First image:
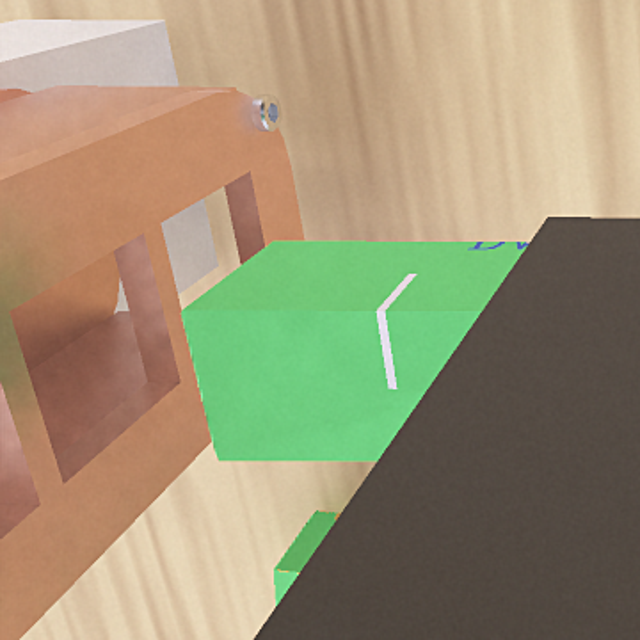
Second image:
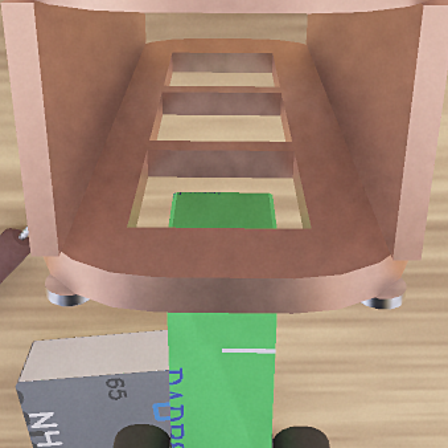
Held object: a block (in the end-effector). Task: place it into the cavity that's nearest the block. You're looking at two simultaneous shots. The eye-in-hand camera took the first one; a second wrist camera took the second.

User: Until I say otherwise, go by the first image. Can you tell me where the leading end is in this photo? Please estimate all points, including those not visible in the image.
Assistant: (240,345)

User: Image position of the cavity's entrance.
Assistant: (106,351)

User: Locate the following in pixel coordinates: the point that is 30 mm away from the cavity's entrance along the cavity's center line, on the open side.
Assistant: (362,353)

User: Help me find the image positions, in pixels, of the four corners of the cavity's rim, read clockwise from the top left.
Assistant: (9,311), (143,232), (180,382), (63,484)

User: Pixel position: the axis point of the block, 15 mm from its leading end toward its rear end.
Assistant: (367,345)

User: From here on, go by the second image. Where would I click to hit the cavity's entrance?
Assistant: (221,139)

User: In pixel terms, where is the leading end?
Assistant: (222,215)

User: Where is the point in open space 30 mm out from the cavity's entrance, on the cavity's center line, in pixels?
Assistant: (220,289)

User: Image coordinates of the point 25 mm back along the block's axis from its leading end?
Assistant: (222,330)

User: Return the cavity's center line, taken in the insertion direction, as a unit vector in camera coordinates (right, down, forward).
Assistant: [0.00, -0.92, -0.38]

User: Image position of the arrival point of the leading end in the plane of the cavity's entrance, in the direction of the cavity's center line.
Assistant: (223,136)

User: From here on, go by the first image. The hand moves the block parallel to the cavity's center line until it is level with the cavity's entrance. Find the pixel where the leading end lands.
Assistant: (111,344)

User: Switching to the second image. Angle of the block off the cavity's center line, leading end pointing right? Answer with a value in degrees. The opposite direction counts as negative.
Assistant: -0.1

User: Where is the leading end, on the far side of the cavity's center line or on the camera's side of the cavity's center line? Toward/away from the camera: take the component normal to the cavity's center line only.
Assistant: Far side

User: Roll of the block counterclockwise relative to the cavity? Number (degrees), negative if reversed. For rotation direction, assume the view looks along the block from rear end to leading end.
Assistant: 0.0

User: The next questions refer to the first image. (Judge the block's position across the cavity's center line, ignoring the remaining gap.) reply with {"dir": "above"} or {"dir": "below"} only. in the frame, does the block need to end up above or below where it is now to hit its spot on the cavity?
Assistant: {"dir": "below"}

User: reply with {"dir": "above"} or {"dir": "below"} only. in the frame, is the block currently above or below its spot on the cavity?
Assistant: {"dir": "above"}
